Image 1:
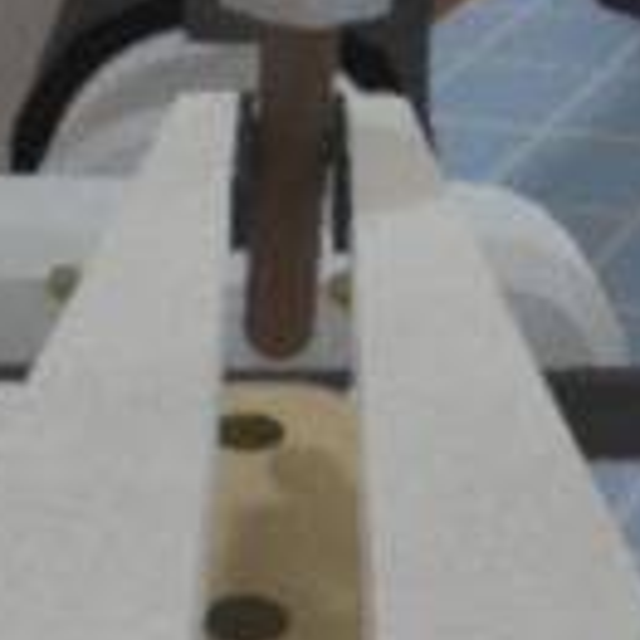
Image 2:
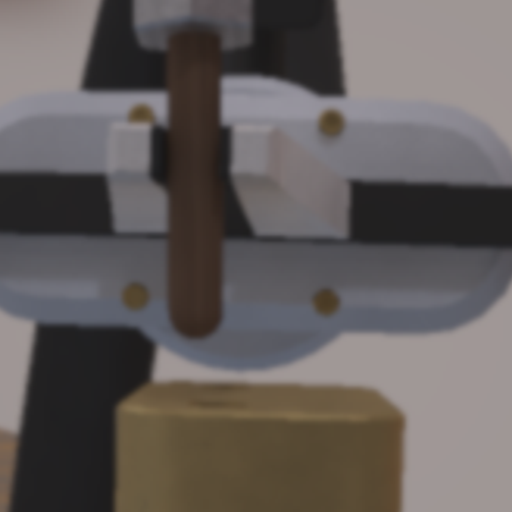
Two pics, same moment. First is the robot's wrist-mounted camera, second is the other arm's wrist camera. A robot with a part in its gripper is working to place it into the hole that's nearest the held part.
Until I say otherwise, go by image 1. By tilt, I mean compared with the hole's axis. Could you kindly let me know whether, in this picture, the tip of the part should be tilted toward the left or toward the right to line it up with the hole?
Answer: The tip should be tilted toward the right.
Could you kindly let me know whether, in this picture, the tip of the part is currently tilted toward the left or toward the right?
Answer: The tip is tilted toward the left.
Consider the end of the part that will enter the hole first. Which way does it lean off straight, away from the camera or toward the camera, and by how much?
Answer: Away from the camera, 5°
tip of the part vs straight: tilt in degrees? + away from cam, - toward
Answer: +5°
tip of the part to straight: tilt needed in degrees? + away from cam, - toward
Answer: -5°
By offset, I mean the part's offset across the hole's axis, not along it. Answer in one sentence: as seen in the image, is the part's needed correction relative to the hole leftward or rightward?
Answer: Its needed correction is leftward.
